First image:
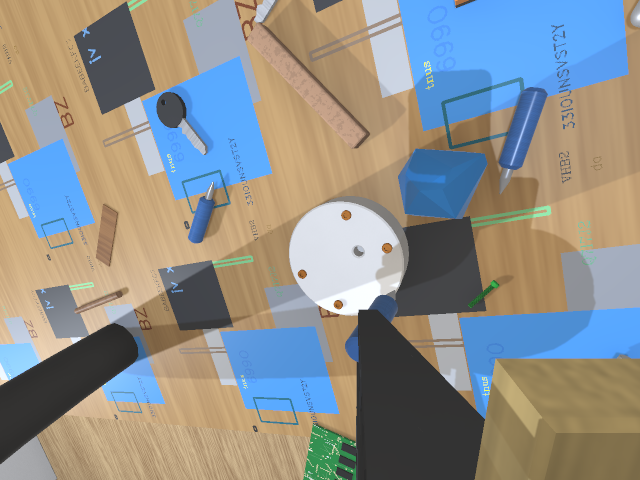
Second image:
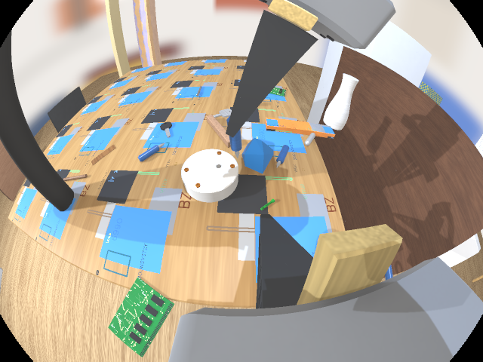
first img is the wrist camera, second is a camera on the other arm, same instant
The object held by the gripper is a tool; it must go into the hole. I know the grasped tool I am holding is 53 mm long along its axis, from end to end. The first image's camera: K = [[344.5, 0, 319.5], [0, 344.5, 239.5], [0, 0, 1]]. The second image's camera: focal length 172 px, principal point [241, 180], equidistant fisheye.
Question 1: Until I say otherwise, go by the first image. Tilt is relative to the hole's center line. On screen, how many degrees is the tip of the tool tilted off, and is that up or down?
4°, up
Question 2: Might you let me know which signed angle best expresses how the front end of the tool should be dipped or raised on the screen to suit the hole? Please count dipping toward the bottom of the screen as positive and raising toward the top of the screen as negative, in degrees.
+4°
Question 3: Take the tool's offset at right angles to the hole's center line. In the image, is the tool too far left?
No
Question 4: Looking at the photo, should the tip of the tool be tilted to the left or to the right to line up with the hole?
To the left.
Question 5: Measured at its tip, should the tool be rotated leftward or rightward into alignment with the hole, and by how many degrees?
Leftward, 6°
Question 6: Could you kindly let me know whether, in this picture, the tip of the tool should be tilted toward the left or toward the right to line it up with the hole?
The tip should be tilted toward the left.
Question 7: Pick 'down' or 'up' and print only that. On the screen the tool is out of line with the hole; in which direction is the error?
down
